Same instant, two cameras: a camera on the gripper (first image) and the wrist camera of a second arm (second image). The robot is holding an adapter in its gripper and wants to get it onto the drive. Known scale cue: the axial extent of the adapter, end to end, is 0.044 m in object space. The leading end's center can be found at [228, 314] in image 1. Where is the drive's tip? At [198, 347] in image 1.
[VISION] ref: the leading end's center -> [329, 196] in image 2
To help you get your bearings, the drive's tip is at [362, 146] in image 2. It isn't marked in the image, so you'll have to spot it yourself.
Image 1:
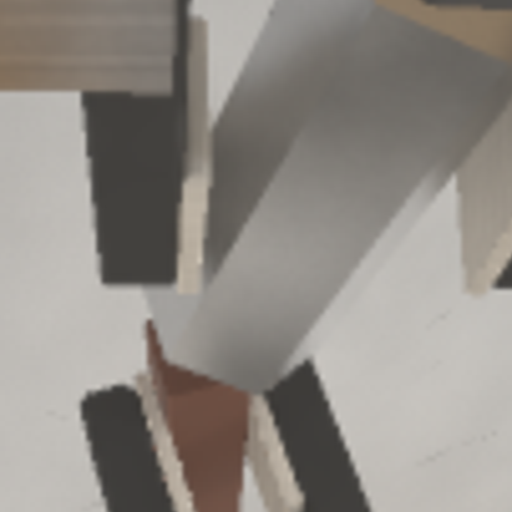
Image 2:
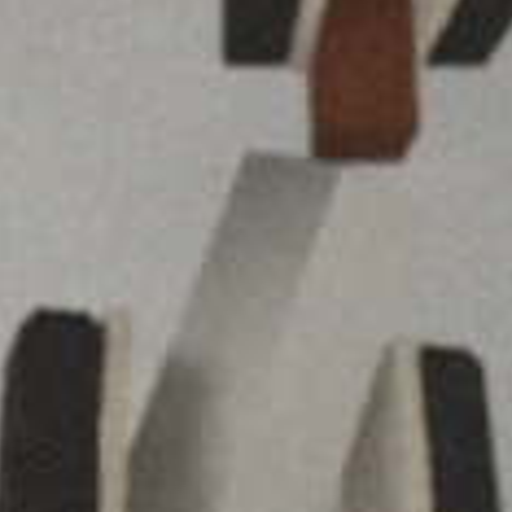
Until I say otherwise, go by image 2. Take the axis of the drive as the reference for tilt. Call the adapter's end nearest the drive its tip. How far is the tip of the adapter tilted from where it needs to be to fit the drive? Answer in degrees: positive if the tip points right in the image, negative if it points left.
+21°
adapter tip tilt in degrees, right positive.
21
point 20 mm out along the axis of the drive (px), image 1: [198, 243]
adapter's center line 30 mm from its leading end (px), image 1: [361, 103]
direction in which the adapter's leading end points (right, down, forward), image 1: [-0.30, 0.47, 0.83]
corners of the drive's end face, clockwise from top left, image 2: [319, 127], [422, 127], [402, 163], [308, 163]
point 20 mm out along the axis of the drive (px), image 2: [372, 352]
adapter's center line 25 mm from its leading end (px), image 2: [238, 447]
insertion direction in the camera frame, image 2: [0.00, -0.96, 0.29]
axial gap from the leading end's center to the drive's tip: 5.0 mm
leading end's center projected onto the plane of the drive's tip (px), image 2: [328, 147]
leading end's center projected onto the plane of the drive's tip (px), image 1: [227, 337]
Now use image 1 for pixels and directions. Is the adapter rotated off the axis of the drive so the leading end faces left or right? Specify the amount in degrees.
left, 20 degrees
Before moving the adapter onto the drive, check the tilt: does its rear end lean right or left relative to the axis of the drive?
right
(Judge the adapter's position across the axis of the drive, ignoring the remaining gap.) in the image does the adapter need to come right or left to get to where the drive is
left
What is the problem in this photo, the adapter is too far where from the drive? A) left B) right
B
